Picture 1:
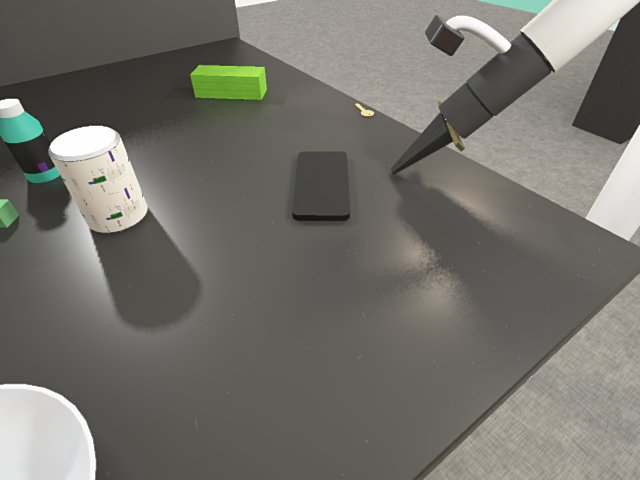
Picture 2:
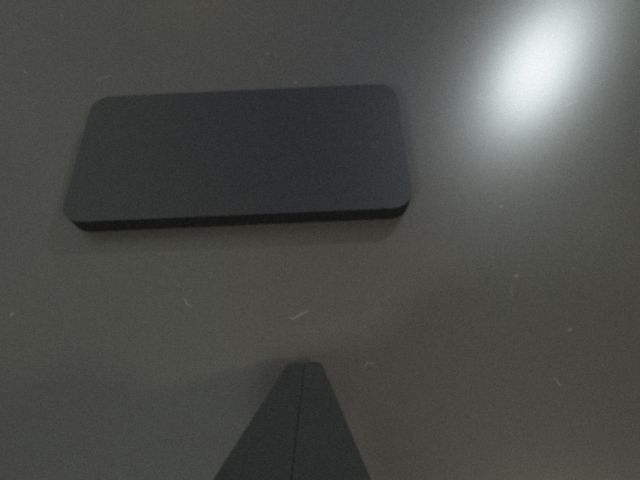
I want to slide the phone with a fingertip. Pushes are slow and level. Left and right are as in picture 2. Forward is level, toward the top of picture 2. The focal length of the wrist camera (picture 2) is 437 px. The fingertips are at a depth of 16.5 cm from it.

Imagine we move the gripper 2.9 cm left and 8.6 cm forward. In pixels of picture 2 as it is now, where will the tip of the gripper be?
(245, 179)

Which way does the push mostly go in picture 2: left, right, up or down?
up

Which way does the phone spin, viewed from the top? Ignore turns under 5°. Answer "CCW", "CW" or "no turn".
no turn
